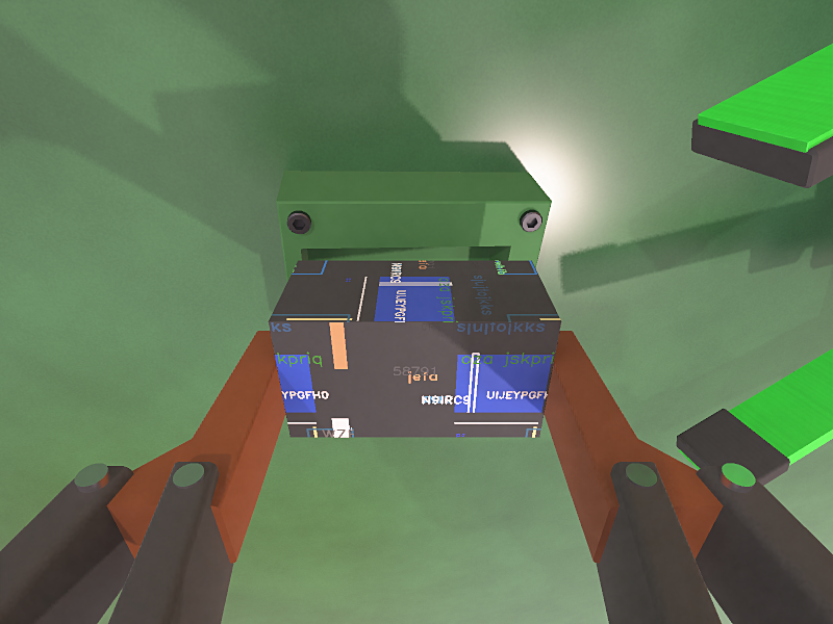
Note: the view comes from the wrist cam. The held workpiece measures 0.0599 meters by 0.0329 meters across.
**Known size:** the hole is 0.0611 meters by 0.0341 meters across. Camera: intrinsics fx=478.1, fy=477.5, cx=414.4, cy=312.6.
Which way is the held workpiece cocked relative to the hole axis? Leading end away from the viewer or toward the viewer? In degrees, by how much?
away, 7 deg
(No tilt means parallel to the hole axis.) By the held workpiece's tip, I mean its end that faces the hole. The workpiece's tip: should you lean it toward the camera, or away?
toward
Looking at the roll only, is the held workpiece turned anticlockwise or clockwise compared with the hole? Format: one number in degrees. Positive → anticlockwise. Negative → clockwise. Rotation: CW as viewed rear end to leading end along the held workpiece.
+3
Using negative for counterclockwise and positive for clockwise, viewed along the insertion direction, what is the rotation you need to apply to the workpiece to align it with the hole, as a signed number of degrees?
+3°
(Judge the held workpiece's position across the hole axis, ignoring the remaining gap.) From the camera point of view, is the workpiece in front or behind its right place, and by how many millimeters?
In front, 6 mm
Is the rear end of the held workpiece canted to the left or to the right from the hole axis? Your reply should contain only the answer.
left
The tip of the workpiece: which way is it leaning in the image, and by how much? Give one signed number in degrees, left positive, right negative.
-6°
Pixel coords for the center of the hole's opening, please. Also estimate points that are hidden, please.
(406, 295)
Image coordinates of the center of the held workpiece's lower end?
(414, 314)
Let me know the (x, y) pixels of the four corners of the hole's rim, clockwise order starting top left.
(300, 248), (511, 245), (493, 334), (310, 340)
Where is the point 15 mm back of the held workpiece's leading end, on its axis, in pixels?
(414, 346)
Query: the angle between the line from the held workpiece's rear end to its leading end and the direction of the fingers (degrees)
0 deg
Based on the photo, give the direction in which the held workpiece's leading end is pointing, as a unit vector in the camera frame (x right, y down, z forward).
[0.00, -0.52, 0.85]
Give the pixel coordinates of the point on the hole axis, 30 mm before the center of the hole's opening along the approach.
(418, 362)
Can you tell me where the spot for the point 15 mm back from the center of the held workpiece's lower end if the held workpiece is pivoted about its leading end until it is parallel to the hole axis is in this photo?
(422, 351)
